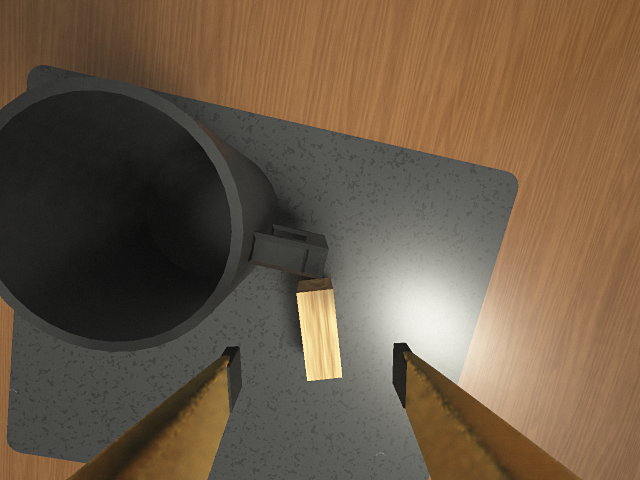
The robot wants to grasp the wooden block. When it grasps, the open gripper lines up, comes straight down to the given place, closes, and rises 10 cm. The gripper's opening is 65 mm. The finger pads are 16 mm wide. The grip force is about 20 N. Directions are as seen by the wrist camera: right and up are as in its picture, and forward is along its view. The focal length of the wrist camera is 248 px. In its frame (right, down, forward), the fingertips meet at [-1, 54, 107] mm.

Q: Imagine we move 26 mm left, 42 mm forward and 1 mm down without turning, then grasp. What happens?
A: A finger hits the wooden block on the way in.

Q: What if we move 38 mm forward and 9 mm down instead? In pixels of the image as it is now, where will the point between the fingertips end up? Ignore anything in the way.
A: [318, 347]

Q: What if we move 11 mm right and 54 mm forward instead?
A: [335, 322]
